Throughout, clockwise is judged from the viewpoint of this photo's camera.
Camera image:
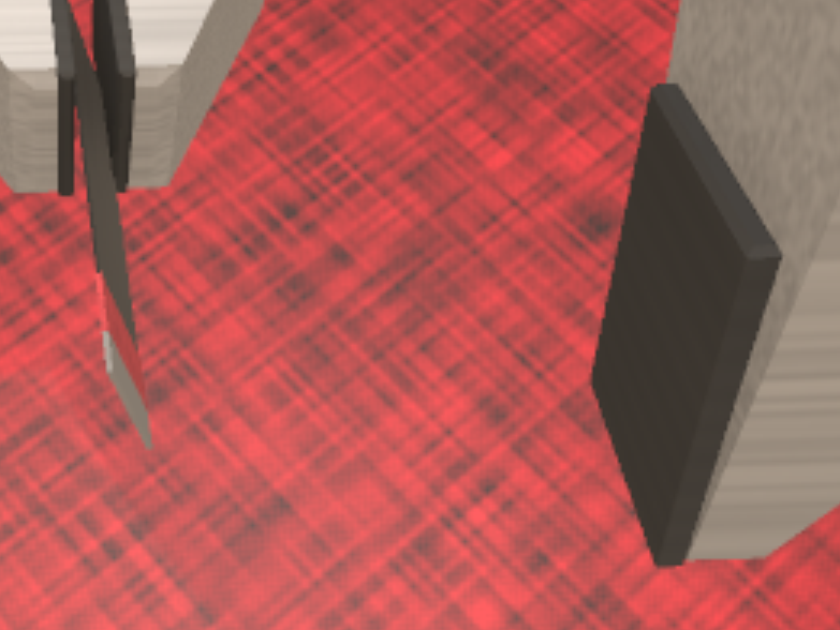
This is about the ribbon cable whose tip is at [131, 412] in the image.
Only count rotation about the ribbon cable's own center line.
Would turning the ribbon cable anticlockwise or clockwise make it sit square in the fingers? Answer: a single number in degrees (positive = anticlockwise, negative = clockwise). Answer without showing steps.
-16
